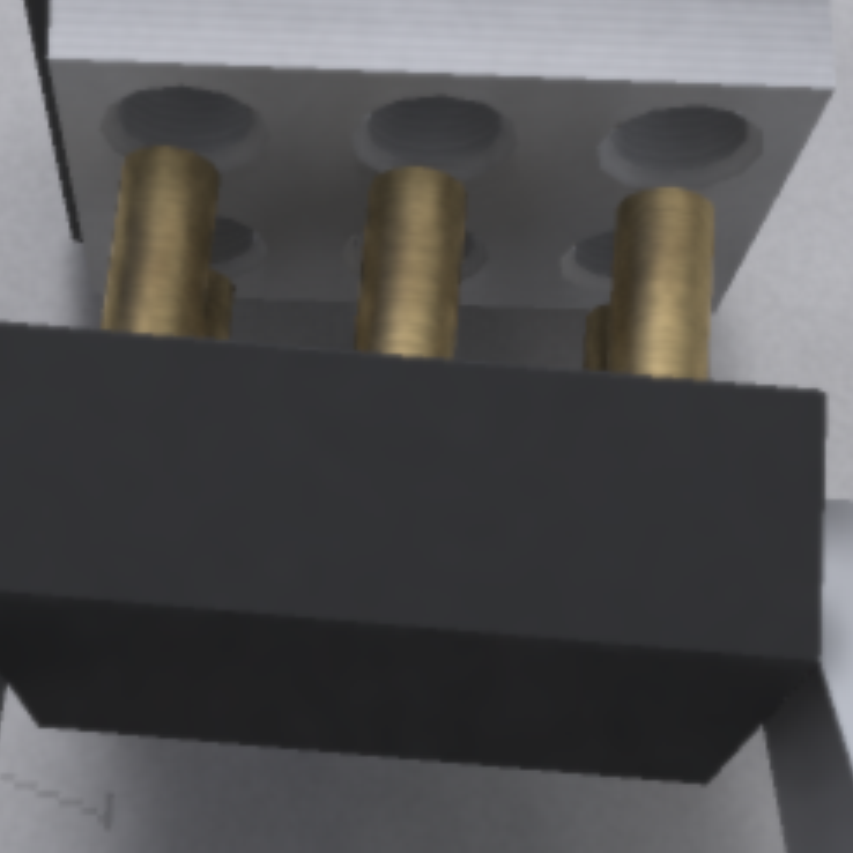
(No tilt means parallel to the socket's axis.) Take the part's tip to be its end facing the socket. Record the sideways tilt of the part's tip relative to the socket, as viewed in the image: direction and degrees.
Right, 4°
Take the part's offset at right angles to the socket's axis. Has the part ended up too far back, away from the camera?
Yes
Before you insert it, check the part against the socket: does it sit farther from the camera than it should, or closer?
Farther
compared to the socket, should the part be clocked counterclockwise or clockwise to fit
clockwise
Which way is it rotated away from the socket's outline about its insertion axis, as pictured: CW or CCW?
CCW
